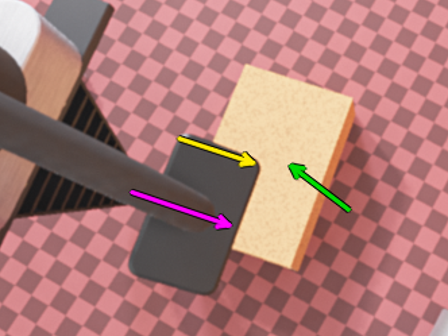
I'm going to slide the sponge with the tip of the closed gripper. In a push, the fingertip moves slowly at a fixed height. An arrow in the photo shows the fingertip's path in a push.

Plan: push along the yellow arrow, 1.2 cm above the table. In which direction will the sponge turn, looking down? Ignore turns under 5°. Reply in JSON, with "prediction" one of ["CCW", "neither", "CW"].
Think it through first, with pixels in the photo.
The push goes from (179, 138) to (252, 162).
In the photo, it goes mostly right.
The center of mass is at (271, 167).
The push's line passes through the center of mass.
Pushing right, through the center of mass, slides it with almost no turn.
Answer: {"prediction": "neither"}
